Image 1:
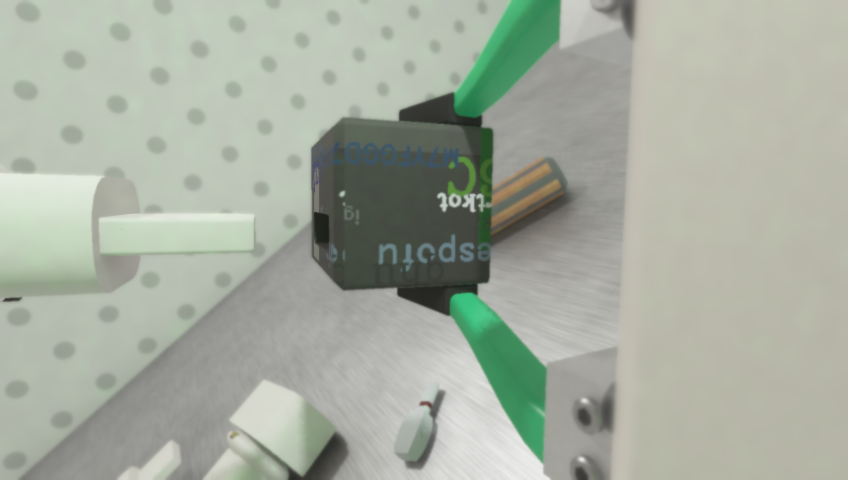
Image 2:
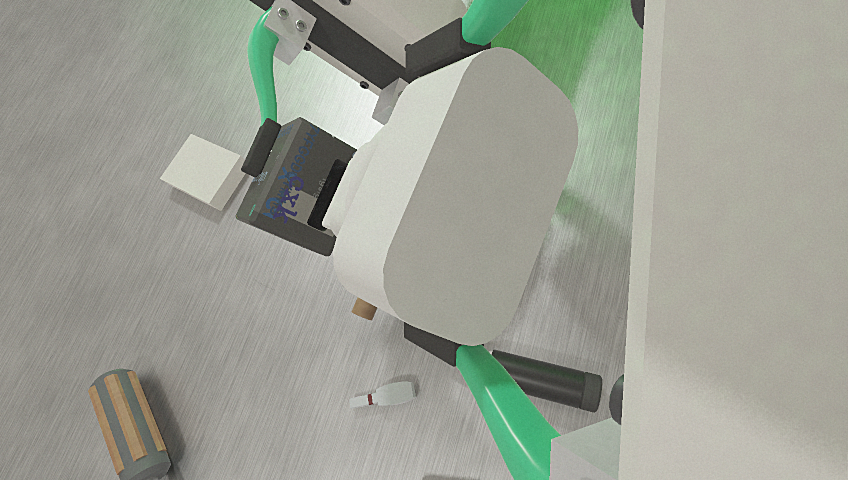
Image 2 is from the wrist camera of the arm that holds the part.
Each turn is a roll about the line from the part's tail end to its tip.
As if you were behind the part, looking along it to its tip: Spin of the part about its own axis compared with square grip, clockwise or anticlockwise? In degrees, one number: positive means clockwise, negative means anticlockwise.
26
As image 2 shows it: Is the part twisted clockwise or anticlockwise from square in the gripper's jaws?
clockwise
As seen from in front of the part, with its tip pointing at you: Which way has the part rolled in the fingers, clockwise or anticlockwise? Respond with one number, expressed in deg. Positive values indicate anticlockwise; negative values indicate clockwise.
26
